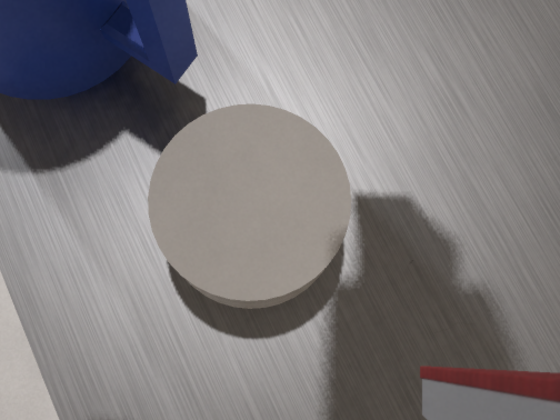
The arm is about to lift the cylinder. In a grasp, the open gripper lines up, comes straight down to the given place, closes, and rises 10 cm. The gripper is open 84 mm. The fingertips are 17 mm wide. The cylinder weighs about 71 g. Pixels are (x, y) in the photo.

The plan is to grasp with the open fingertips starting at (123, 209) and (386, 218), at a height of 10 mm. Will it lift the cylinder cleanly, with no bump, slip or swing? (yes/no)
yes
